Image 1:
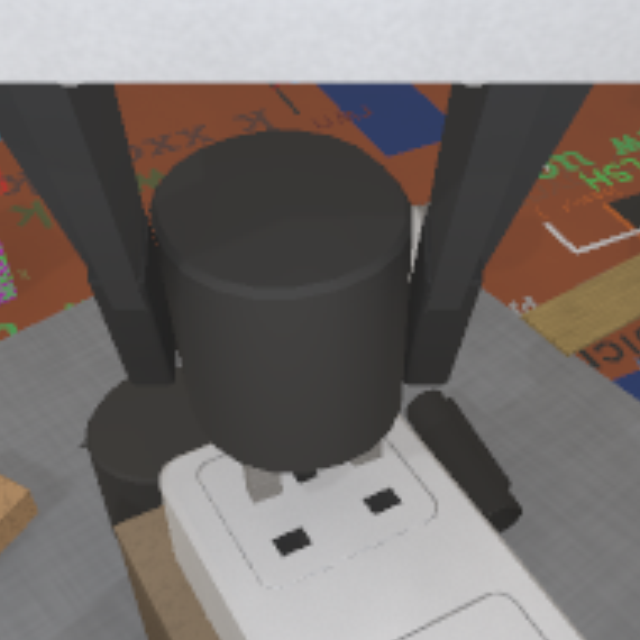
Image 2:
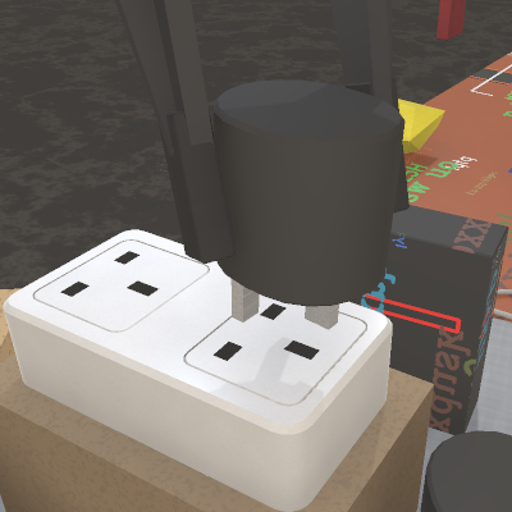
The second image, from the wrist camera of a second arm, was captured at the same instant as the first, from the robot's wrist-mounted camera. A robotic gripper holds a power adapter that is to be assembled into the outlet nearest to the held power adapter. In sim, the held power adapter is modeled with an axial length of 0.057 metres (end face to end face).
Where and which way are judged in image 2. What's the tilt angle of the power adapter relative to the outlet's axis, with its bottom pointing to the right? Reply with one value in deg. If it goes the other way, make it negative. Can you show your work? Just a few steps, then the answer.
Bottom at [298, 311]
50 mm back along its center line: [308, 137]
If it were straight, that would be at [298, 138]
The difference has a component of 9.6 px to the right
At about 4.26 px/mm, that's 9.6 / 4.26 = 2.3 mm
Its top leans asin(2.3 / 50) = 3° that way, so its bottom points to the left
So: -3
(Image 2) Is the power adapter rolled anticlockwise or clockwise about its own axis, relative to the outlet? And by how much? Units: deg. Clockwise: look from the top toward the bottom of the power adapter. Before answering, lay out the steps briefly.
Across its bottom, its midline runs from [266, 296] to [333, 327]
Matched to the outlet, that would run from [263, 297] to [335, 326]
So it's rolled about 5° clockwise
So: 5° clockwise
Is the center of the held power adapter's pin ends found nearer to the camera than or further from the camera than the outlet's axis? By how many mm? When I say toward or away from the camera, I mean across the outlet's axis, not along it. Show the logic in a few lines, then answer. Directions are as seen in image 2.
Image 2: bottom at [298, 311], outlet at [279, 341]
Image 1: bottom at [296, 443], outlet at [316, 489]
Let g be the gap along the axis, d the offset away from image 2's camera, and s the offset to the right in image 2
s ≈ 5.5 mm
In image 2 it looks 7.9 mm out along the axis: 0.79 g + 0.61 d - 0.01 s = 7.9
In image 1 it looks 9.7 mm out along the axis: 0.61 g - 0.71 d + 0.35 s = 9.7
Solving: g = 11.1 mm, d = -1.4 mm
So: 1.4 mm nearer
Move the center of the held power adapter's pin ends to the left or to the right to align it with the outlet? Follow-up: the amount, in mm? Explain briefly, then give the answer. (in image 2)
Bottom at [298, 311], outlet at [279, 341]
Gap along the axis ≈ 11.1 mm
Pushed straight in, it lands at [298, 343]
Its miss has a component of 19.5 px to the right
Scale that way ≈ 3.57 px/mm
Offset = 19.5 / 3.57 = 5.5 mm
So: 5.5 mm left
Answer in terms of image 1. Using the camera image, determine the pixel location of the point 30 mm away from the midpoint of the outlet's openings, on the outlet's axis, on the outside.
[317, 393]
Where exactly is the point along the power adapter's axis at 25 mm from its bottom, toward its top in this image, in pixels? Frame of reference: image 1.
[290, 354]
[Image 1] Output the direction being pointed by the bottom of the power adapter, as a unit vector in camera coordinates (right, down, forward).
[0.04, 0.61, 0.79]
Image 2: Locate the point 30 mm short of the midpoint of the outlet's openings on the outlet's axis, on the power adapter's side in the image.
[277, 249]
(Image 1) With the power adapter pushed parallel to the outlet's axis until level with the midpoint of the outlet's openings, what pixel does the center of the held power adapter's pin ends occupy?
[296, 476]
